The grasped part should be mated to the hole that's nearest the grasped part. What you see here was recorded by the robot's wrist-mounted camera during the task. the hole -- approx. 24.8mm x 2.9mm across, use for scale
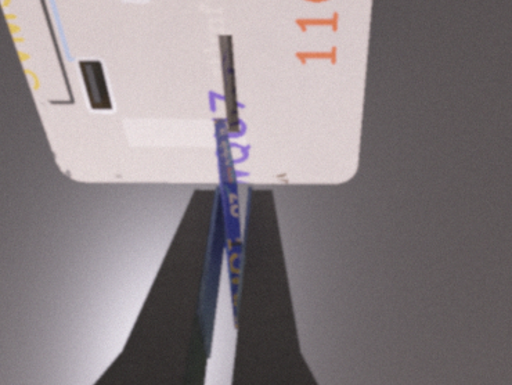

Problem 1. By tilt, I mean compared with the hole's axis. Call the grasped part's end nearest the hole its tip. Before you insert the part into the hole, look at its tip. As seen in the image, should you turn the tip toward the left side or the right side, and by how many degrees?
The right side, 6 degrees

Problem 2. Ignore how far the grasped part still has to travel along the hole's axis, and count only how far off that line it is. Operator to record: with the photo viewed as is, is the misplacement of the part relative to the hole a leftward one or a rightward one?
Rightward

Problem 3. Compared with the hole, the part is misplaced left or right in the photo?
Right

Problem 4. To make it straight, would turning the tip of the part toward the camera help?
Yes
